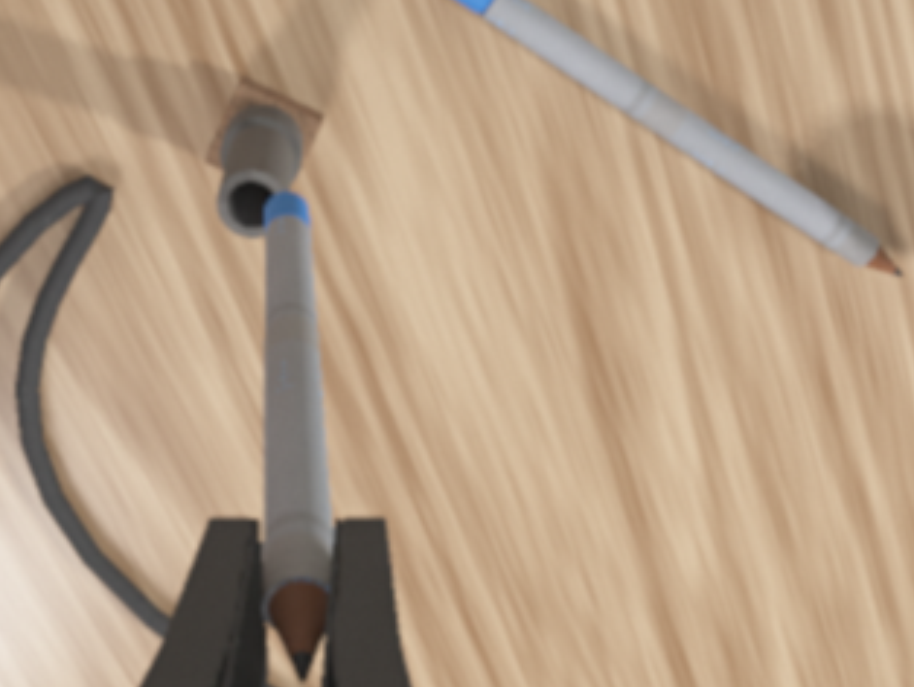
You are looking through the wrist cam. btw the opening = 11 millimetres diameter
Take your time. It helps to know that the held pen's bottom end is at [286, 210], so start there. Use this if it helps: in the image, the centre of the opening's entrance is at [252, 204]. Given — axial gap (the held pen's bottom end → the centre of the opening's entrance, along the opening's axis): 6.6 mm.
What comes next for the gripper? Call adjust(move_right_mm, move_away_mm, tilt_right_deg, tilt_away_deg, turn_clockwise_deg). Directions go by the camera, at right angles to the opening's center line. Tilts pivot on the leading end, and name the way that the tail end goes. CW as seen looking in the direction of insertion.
adjust(-7.4, 2.5, -3, 0, 0)
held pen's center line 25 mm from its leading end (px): [288, 255]
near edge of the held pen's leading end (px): [289, 194]
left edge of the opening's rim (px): [226, 200]
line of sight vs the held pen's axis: 20.6 deg
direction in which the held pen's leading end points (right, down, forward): [-0.10, -0.46, 0.88]
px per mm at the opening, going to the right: 4.7
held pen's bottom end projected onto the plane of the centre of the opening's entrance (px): [288, 199]
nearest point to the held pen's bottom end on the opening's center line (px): [250, 215]
